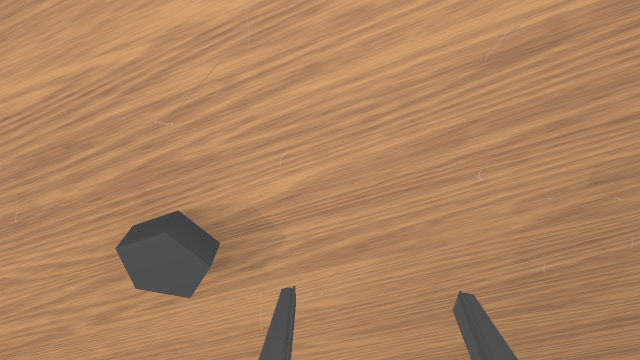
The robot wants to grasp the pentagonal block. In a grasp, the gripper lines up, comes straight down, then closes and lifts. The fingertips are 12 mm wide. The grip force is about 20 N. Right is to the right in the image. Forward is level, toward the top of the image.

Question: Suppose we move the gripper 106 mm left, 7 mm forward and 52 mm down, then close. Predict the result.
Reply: The fingers miss it, and close on air.
